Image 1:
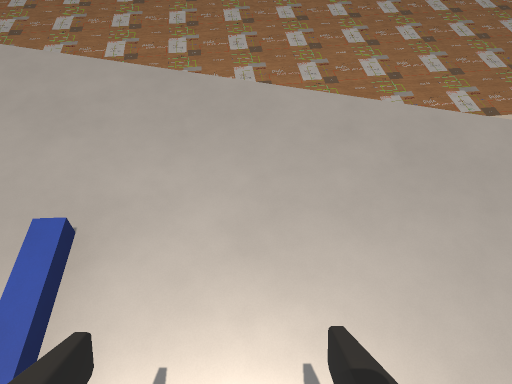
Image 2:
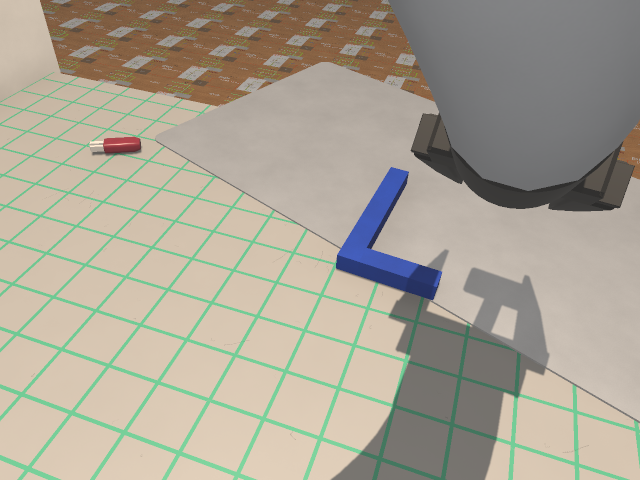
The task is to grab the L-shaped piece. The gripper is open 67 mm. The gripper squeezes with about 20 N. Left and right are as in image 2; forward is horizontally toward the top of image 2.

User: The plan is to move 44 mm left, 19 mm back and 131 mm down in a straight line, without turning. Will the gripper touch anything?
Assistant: Yes
